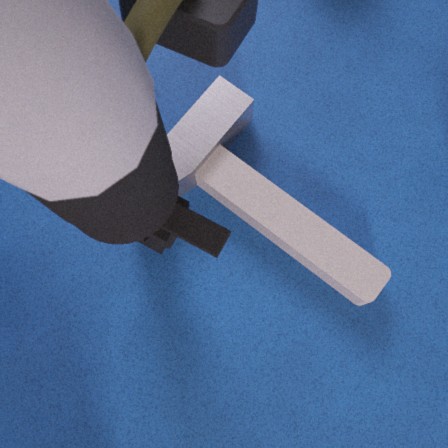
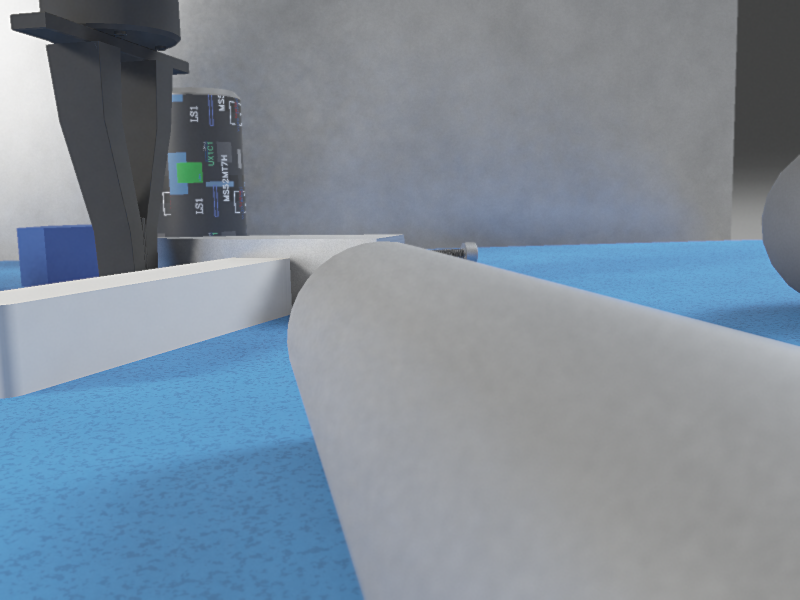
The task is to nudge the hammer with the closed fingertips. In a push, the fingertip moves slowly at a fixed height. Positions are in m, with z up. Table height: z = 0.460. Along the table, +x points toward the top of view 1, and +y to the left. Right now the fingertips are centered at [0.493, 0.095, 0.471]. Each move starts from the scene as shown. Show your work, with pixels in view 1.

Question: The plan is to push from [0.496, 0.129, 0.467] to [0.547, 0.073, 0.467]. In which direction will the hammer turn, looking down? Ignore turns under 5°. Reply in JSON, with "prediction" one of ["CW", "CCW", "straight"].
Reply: Center of mass: [201, 152]
Path: [109, 234] to [188, 166]
Looking along the push, its line passes 0.001 m left of the center of mass.
The fingertip meets that side 64° from head-on, so it slides along it, and the force ends up right of the center of mass.
That turns it counterclockwise.
Answer: {"prediction": "CCW"}

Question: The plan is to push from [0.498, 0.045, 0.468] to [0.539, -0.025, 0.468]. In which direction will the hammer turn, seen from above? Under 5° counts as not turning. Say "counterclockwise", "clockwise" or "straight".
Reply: Center of mass: [201, 152]
Path: [226, 231] to [322, 175]
Looking along the push, its line passes 0.058 m right of the center of mass.
Pushing on the right turns it counterclockwise.
Answer: counterclockwise

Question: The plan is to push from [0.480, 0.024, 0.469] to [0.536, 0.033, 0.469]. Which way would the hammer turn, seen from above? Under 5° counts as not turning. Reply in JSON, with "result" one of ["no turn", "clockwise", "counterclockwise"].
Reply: Center of mass: [201, 152]
Path: [256, 255] to [243, 179]
Looking along the push, its line passes 0.027 m right of the center of mass.
Pushing on the right turns it counterclockwise.
Answer: {"result": "counterclockwise"}
